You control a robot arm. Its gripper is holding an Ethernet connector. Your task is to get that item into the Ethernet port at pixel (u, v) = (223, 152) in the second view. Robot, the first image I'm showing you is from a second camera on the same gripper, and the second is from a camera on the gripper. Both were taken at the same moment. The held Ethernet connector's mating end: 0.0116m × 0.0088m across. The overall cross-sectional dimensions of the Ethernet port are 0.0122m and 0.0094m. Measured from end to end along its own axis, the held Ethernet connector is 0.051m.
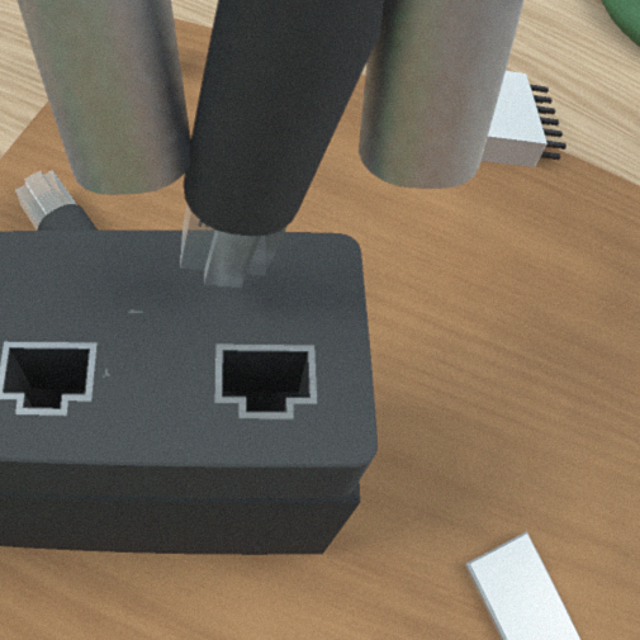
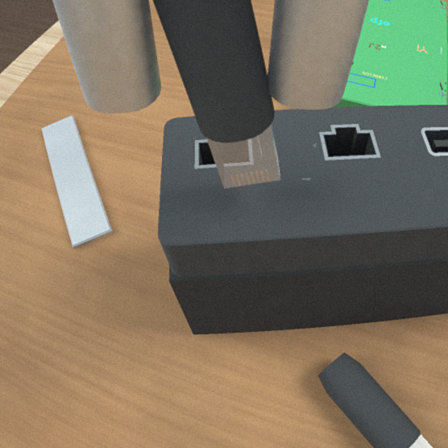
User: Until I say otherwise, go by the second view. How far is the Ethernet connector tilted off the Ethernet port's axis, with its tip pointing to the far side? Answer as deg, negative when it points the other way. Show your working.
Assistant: If it were straight, the Ethernet connector would be seen about 37° from end-on
It's seen about 43° from end-on
Its tail end leans 43 - 37 = 6° to the far side, so its tip points to the near side
Final answer: -6
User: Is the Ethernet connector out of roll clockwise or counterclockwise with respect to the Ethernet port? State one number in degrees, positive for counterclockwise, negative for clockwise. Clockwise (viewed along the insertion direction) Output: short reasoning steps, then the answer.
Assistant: Across its tip, its midline runs from (224, 177) to (279, 168)
Matched to the Ethernet port, that would run from (224, 177) to (279, 168)
So it's rolled about 0°
Final answer: 0
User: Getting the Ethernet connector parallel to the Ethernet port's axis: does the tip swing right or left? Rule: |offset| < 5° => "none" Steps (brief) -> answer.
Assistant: Tip at (251, 173)
30 mm back along its center line: (218, 52)
If it were straight, that would be at (245, 58)
The difference has a component of 26.5 px left
At about 6.27 px/mm, that's 26.5 / 6.27 = 4.2 mm
Its tail end leans asin(4.2 / 30) = 8° that way, so its tip points right
Final answer: left
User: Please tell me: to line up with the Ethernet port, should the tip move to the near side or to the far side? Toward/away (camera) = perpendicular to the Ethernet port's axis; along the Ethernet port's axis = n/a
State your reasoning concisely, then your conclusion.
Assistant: The second view: tip at (251, 173), Ethernet port at (223, 152)
The first view: tip at (223, 251), Ethernet port at (265, 373)
Let g be the gap along the axis, d the offset away from the second view's camera, and s the offset to the right in the second view
s ≈ 5.8 mm
In the second view it looks -5.0 mm out along the axis: 0.64 g + 0.77 d - 0.03 s = -5.0
In the first view it looks 15.8 mm out along the axis: 0.42 g - 0.9 d - 0.13 s = 15.8
Solving: g = 9.3 mm, d = -14.0 mm
Final answer: far side
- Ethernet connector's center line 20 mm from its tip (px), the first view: (249, 167)
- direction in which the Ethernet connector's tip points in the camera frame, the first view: [-0.19, 0.35, 0.92]
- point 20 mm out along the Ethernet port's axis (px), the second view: (216, 91)
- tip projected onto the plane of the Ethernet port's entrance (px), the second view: (252, 198)
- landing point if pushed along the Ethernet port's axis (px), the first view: (223, 287)
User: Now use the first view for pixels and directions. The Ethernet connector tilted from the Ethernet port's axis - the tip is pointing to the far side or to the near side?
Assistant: far side
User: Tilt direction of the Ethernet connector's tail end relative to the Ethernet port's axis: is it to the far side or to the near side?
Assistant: near side
